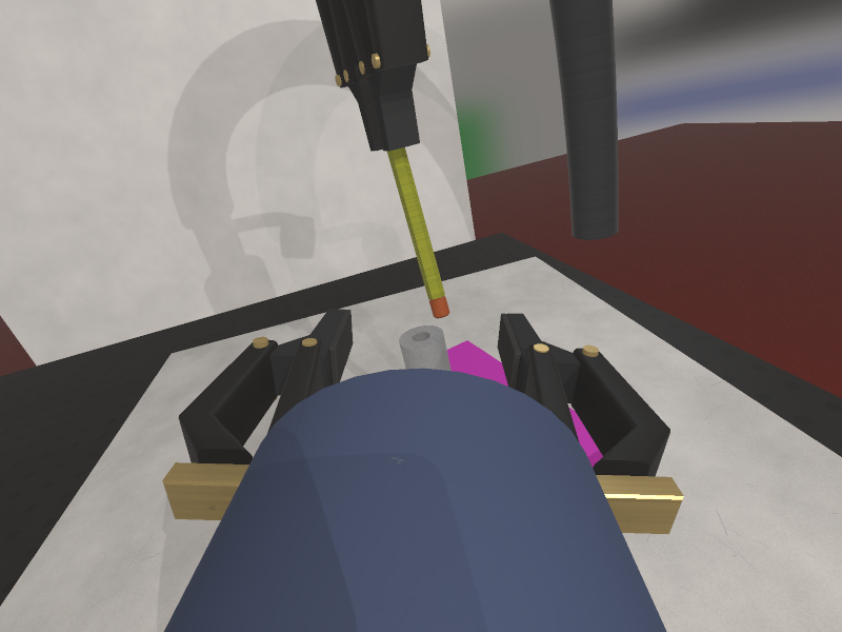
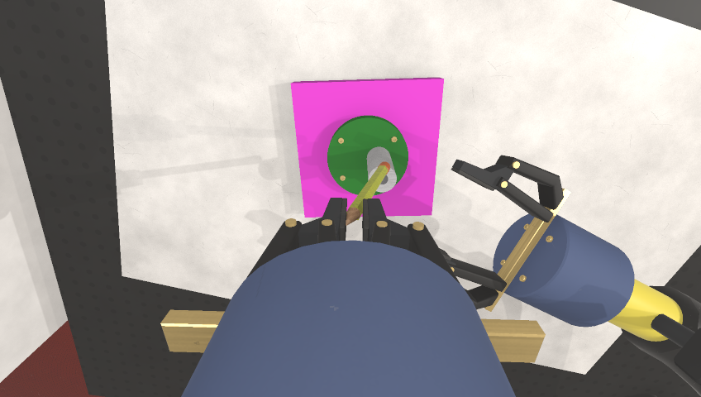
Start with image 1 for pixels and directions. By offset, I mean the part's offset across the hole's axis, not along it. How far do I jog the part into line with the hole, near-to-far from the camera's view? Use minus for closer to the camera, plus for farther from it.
-3.8 mm

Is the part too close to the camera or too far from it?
Too far

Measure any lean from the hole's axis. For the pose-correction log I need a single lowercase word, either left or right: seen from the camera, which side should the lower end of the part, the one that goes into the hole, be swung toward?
left

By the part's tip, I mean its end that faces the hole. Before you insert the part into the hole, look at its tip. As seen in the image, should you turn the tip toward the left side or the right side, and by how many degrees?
The left side, 3.5 degrees

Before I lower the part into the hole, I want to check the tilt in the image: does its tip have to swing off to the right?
No

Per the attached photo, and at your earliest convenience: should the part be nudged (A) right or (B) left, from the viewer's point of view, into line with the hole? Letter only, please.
B

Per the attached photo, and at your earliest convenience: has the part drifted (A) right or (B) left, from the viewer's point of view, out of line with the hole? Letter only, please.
A

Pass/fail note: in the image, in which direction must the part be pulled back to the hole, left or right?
Left

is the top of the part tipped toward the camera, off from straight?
no

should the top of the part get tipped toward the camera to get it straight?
yes

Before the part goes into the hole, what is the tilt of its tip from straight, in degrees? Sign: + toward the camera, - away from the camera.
+14.9°
